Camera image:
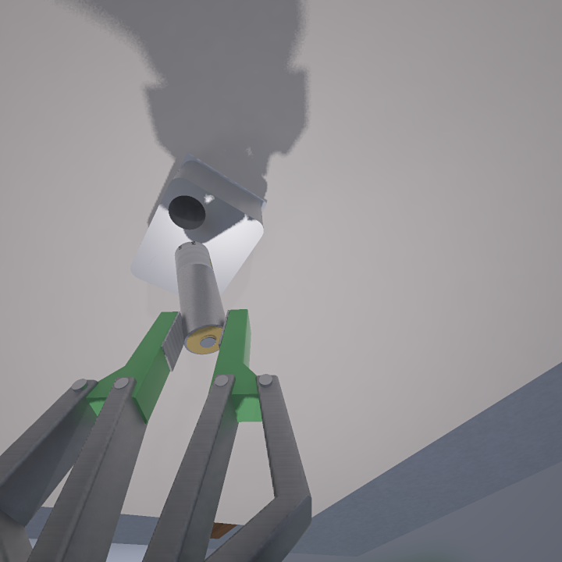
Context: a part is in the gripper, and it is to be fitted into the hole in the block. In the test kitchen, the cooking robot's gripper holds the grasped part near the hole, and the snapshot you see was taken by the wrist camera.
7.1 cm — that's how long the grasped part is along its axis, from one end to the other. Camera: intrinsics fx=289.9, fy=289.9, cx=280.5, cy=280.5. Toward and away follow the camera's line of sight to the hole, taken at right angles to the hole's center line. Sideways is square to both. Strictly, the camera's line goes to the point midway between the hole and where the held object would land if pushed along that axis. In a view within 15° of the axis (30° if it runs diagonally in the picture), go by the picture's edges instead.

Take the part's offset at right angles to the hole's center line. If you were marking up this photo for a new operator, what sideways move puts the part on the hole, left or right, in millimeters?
Left, 11.8 mm
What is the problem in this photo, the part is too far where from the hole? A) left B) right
B
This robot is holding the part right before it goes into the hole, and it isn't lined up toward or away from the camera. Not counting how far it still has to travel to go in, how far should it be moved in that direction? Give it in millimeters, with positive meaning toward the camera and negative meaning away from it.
+15.2 mm
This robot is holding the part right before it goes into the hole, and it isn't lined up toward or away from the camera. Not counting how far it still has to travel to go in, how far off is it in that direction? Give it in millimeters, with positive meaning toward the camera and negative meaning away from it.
-15.2 mm
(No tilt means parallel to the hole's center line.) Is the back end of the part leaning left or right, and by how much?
Right, 14.8°
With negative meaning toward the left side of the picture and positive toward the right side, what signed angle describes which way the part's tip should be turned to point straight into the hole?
+14.8°
